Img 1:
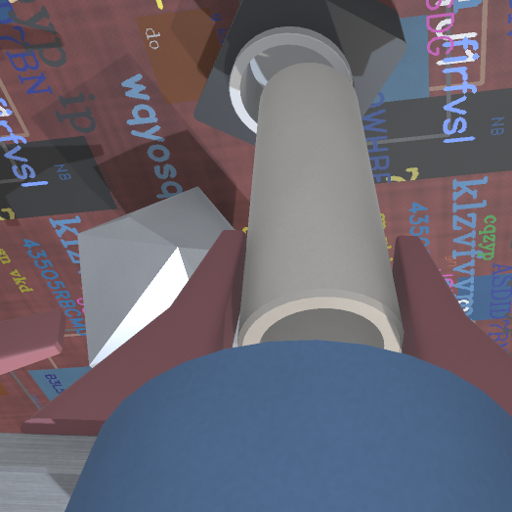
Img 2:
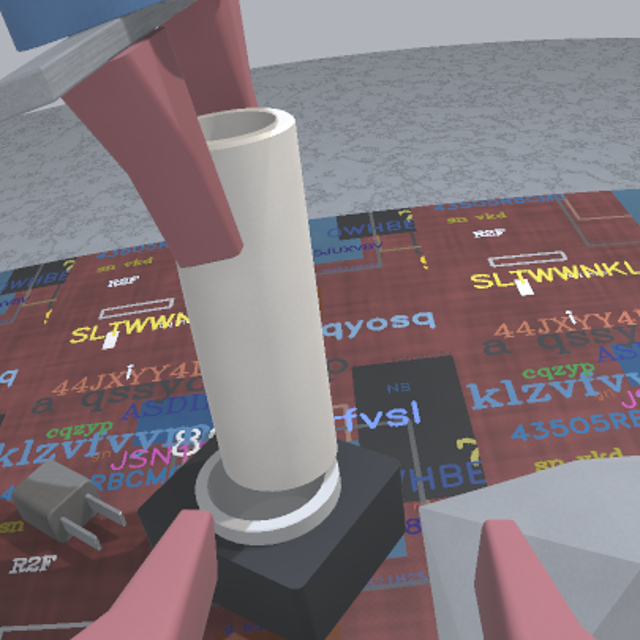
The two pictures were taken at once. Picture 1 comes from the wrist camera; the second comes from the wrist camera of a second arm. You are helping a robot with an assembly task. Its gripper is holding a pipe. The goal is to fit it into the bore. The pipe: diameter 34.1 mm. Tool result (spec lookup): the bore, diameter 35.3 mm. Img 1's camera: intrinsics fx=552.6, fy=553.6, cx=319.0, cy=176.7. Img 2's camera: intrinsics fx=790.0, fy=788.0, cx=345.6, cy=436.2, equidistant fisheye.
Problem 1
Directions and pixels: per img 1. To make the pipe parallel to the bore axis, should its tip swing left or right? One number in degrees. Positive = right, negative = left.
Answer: +4
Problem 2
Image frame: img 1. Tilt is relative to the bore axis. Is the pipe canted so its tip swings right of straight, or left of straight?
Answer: Left
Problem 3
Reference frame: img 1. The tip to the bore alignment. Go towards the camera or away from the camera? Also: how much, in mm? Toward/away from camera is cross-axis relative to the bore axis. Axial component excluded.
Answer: 3 mm towards
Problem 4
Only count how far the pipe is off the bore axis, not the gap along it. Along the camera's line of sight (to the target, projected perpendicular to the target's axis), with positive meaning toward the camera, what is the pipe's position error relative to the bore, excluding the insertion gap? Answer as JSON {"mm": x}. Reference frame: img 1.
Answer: {"mm": -3}
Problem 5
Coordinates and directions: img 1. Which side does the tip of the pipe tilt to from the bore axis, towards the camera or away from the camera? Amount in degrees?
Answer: 0 deg
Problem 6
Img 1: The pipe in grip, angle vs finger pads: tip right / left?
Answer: Left
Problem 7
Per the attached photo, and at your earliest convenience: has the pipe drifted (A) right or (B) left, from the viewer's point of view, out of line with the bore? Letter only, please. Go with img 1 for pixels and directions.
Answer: A
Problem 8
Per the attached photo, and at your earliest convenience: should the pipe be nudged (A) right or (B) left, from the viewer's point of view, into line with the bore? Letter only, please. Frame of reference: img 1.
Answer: B
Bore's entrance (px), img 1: (290,93)
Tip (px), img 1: (308,108)
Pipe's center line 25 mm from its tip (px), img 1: (311,148)
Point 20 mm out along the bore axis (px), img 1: (286,122)
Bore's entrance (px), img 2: (265,476)
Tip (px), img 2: (279,453)
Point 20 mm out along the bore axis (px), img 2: (252,424)
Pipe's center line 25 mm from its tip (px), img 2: (266,382)
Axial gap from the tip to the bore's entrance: 3 mm
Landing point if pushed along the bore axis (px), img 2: (281,461)
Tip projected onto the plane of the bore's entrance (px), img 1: (309,103)
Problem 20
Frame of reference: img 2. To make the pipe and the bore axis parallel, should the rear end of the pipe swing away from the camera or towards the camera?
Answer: Towards
